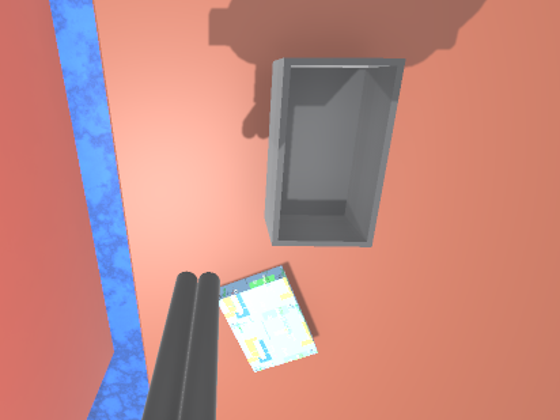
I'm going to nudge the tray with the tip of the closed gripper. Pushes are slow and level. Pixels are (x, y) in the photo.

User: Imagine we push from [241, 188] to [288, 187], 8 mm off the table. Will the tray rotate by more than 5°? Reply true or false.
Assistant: true
